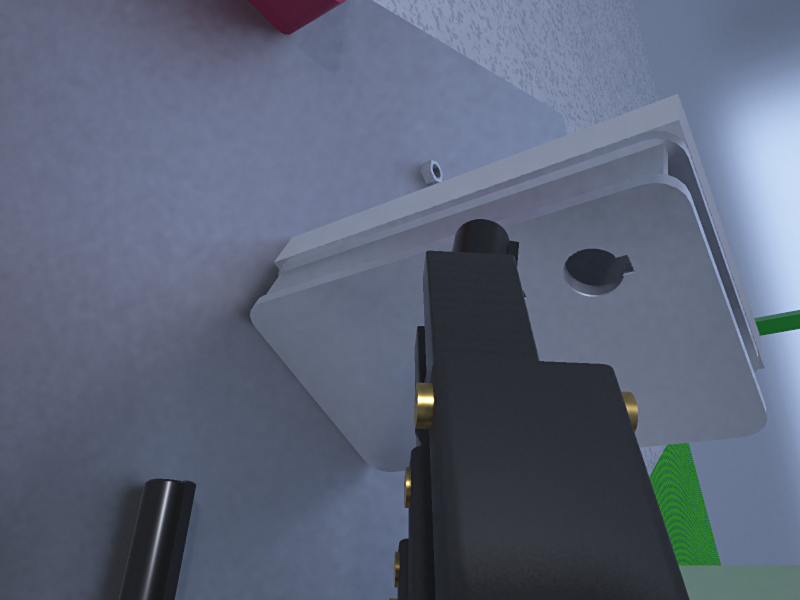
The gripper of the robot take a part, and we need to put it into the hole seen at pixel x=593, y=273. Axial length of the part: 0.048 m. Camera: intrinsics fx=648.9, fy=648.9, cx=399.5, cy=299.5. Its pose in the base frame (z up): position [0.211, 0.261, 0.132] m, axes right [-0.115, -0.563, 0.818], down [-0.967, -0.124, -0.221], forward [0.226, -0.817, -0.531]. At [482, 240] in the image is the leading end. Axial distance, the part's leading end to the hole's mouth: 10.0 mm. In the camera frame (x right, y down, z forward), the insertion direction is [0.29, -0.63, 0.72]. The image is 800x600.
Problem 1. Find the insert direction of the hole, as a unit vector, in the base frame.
[0.74, -0.67, 0.00]
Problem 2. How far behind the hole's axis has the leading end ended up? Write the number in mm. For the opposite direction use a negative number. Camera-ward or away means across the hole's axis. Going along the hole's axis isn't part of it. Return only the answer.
-9.6
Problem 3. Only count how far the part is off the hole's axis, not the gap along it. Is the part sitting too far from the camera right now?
No
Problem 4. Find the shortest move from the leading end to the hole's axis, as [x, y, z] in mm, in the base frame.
[-14.1, -15.4, 13.9]
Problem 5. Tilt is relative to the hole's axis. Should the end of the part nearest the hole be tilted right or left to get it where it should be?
right
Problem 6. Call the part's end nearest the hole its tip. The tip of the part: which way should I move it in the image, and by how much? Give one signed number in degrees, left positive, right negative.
-7°
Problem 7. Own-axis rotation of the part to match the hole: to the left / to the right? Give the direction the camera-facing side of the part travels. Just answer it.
Left
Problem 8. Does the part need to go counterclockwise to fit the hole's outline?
Yes
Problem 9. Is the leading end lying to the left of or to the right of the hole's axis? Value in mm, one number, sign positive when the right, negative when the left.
-23.1
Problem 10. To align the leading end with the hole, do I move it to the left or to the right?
Right
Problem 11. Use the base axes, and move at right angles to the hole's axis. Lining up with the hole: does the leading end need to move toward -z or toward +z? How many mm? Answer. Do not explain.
+z, 13.9 mm
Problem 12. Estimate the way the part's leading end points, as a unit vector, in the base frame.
[0.78, -0.62, -0.09]
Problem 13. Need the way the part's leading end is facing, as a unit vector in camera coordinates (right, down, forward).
[0.18, -0.66, 0.73]
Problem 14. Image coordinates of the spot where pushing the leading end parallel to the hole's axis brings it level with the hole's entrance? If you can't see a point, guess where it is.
[491, 212]
